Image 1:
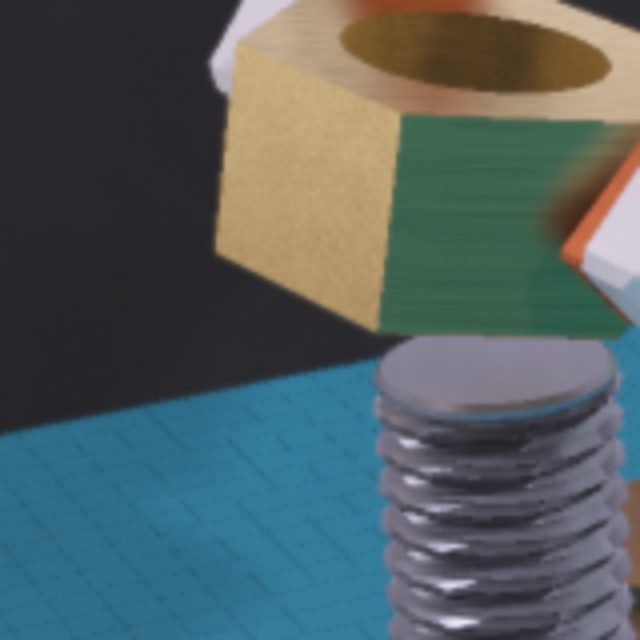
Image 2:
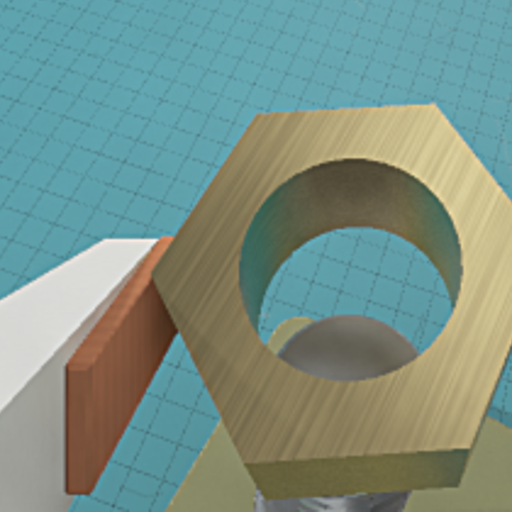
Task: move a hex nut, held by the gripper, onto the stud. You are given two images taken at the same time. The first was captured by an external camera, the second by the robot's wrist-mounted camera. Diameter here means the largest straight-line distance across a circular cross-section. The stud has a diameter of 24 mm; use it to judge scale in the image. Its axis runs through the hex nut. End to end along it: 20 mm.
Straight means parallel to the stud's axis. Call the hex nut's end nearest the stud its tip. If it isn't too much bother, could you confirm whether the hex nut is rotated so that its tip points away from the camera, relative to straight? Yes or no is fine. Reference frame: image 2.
Yes
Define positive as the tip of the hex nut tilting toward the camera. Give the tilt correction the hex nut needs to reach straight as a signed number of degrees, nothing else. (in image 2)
8
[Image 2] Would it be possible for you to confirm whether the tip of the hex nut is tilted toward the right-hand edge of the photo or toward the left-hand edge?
It is tilted toward the right-hand edge.
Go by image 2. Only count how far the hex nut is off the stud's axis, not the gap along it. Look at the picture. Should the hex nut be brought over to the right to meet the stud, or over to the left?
right
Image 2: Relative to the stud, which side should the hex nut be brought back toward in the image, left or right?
Right
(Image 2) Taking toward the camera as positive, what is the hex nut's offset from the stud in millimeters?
-5 mm
